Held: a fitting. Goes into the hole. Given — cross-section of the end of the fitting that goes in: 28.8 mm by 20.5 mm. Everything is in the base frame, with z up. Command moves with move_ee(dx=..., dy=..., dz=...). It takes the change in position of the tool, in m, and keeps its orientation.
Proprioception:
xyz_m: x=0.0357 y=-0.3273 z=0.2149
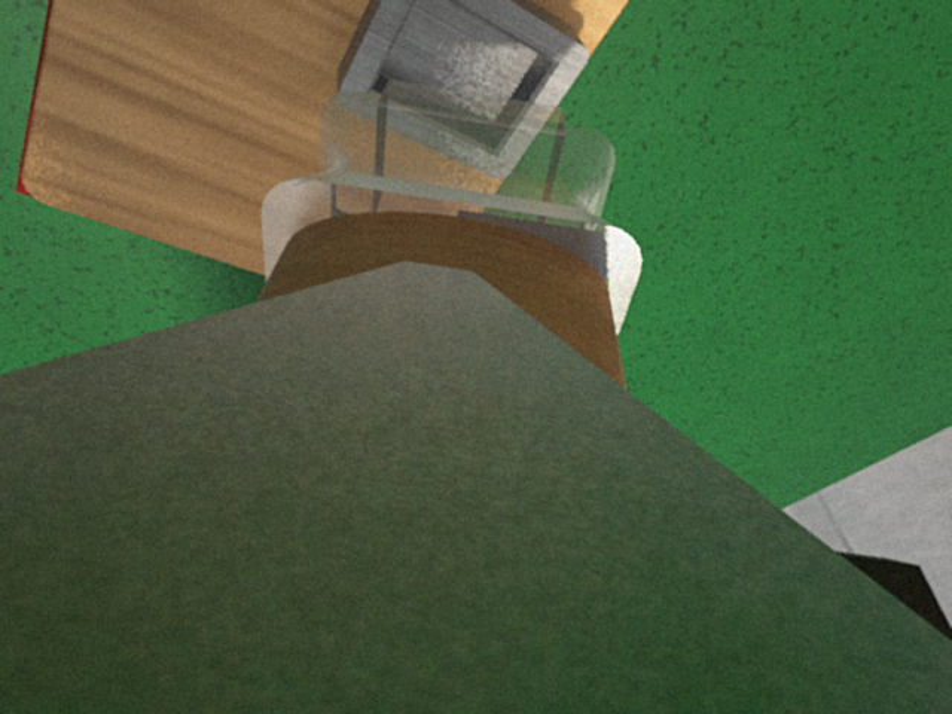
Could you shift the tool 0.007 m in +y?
move_ee(dx=0.0000, dy=0.0070, dz=0.0000)

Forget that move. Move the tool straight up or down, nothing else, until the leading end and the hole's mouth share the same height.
move_ee(dx=0.0000, dy=0.0000, dz=-0.0312)
